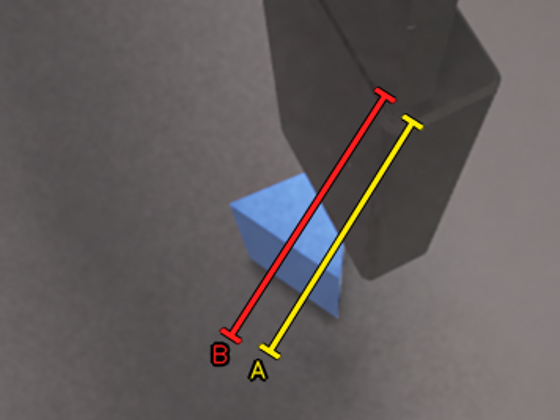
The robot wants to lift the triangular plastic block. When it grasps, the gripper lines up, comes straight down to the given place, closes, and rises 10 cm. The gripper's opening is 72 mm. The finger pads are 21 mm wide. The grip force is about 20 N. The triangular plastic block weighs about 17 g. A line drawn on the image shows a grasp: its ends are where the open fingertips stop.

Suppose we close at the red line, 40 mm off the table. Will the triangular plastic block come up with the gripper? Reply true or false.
true
